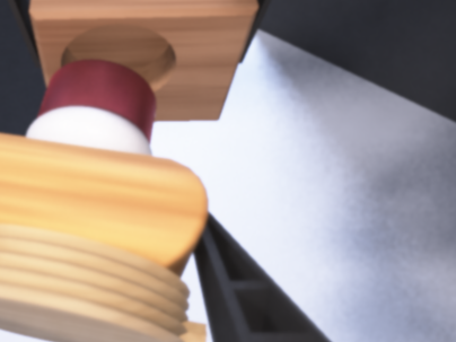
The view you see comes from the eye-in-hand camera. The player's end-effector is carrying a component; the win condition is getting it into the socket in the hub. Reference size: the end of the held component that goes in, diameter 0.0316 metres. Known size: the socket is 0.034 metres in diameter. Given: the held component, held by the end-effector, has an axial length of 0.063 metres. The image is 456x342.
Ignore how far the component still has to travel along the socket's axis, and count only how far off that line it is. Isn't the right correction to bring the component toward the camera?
Yes
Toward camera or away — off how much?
2.8 mm away from the camera.
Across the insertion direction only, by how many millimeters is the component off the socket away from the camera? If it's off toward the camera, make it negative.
+2.8 mm
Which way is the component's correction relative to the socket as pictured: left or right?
Right
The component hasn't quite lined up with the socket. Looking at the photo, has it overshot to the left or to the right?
It has overshot to the left.
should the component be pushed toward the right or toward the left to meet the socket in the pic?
toward the right
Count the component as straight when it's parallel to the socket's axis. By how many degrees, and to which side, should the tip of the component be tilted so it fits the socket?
11° to the left
